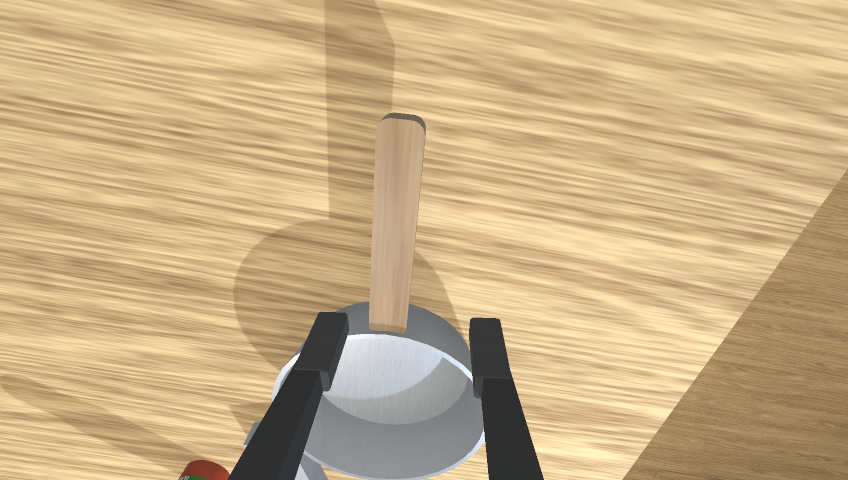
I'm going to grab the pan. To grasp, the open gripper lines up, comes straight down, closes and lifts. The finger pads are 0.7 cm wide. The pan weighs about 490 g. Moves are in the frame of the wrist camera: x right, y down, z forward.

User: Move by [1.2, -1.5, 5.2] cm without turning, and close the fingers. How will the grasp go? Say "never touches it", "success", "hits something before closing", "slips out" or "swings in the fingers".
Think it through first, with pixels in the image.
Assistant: Open fingertips: [391, 272] and [480, 275]
Their height above the table: 4.5 cm
Way in: clear.
Between the pads: nothing. They close 0.5 cm short of it.
Answer: never touches it

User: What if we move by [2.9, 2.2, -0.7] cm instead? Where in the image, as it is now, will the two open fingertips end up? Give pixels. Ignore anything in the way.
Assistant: [423, 385] and [551, 390]

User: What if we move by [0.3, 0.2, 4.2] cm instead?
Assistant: [372, 308] and [465, 311]
